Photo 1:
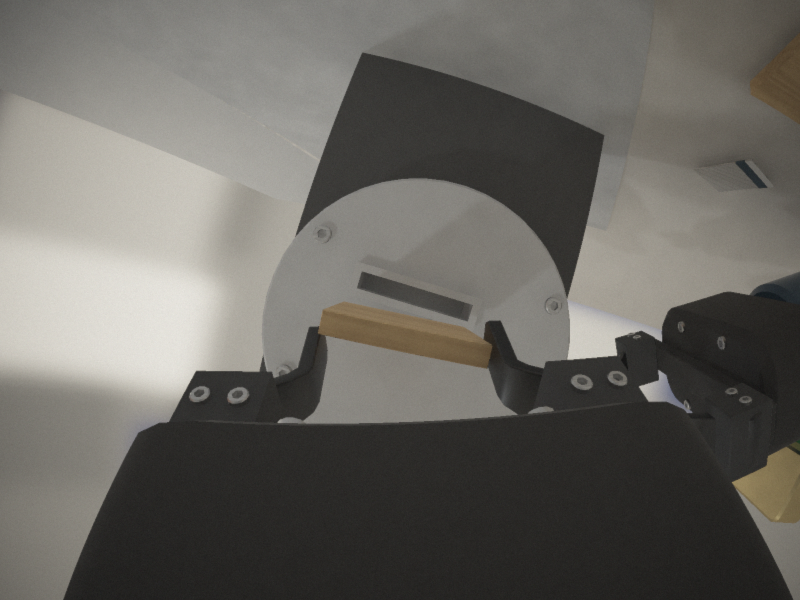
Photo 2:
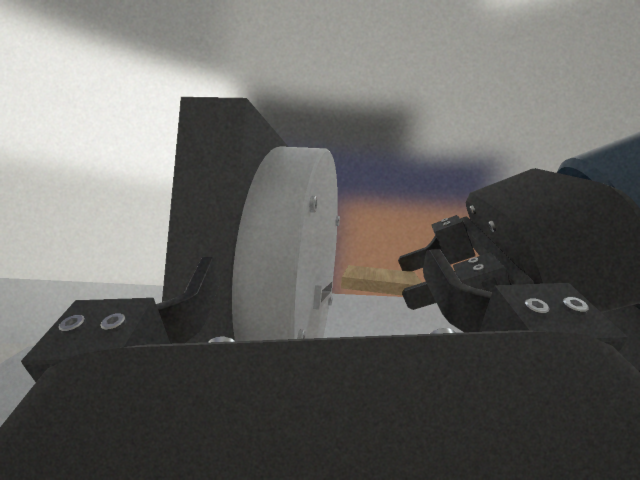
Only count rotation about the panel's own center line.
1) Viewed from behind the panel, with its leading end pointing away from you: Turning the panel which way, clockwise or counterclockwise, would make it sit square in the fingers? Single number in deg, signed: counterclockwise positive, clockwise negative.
14
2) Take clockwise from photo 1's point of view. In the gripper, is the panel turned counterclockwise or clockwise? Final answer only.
clockwise
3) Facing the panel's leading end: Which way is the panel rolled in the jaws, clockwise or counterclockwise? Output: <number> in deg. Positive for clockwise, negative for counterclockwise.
-14
